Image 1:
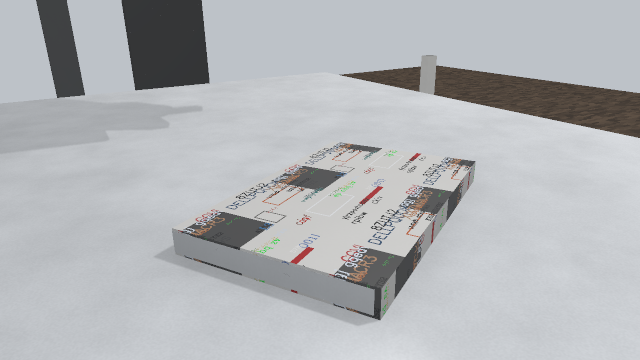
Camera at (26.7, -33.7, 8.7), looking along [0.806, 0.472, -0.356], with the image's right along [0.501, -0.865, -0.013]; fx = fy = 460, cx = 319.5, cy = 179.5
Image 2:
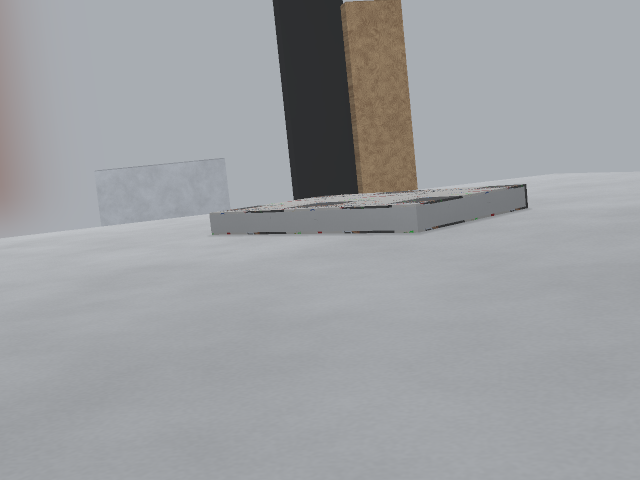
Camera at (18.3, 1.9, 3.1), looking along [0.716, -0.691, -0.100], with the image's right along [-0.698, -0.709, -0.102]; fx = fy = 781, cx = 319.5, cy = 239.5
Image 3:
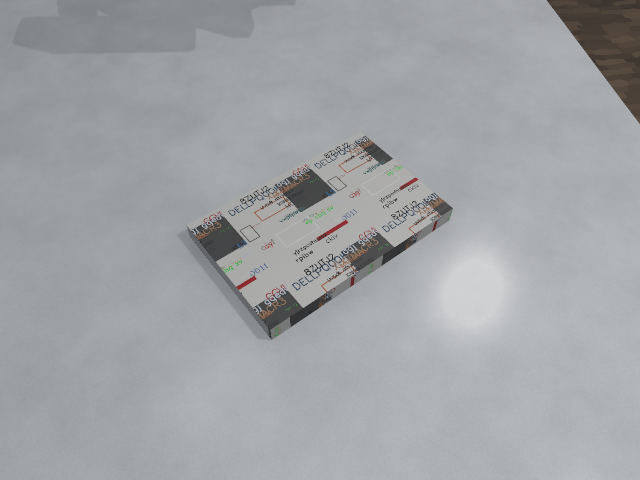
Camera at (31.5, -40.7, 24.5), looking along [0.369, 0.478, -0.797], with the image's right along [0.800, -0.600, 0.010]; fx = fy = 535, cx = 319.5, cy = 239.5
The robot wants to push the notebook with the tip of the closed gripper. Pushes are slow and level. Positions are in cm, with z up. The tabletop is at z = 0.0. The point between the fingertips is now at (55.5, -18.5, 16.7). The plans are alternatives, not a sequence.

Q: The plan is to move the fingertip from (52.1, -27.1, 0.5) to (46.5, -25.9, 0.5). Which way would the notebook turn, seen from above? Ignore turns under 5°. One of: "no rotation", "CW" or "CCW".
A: no rotation

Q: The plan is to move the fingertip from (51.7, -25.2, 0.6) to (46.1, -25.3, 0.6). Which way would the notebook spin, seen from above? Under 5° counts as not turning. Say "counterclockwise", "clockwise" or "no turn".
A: no turn

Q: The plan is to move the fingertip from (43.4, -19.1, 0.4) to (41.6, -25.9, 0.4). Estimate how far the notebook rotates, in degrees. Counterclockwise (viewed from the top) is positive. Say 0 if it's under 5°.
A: 27

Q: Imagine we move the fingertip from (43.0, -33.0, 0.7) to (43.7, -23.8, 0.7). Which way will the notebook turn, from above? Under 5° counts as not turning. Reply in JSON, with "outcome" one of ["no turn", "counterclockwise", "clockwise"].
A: {"outcome": "no turn"}

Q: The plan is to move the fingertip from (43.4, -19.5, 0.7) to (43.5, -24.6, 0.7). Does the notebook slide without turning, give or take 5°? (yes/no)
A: yes
